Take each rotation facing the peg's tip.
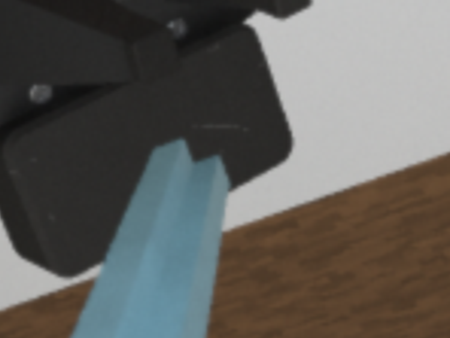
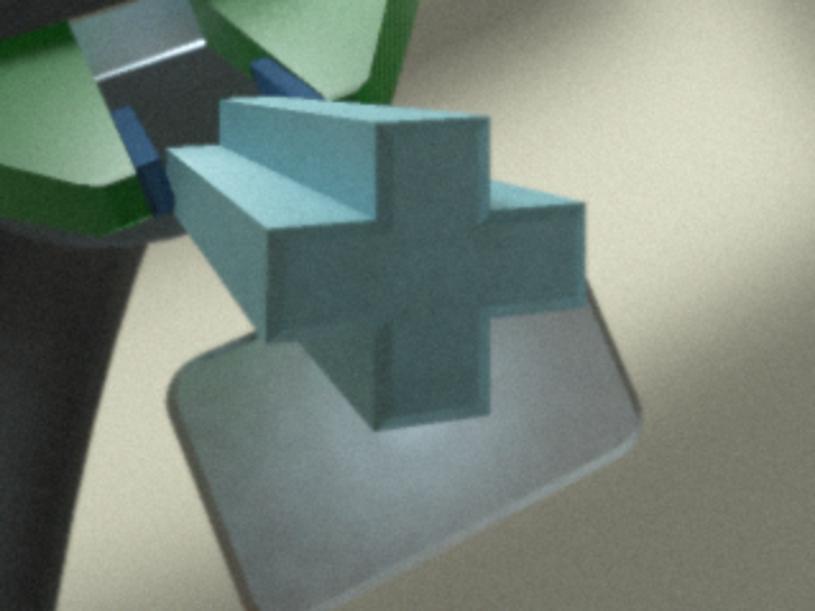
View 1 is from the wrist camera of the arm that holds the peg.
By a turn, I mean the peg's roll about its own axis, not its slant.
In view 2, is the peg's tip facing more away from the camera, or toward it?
Toward

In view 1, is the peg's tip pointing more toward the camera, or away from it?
Away

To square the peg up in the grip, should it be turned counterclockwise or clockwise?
Counterclockwise
